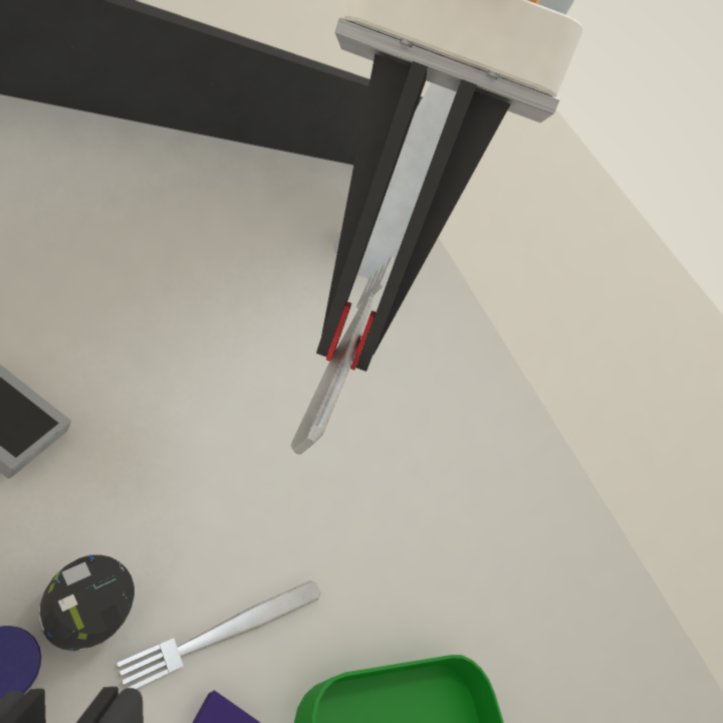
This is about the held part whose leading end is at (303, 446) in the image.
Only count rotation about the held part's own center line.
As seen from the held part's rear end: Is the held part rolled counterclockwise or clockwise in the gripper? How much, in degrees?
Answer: 24° counterclockwise
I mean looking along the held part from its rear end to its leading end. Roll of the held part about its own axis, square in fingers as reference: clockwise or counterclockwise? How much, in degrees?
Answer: 24° counterclockwise
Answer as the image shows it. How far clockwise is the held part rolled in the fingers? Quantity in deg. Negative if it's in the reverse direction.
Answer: 24
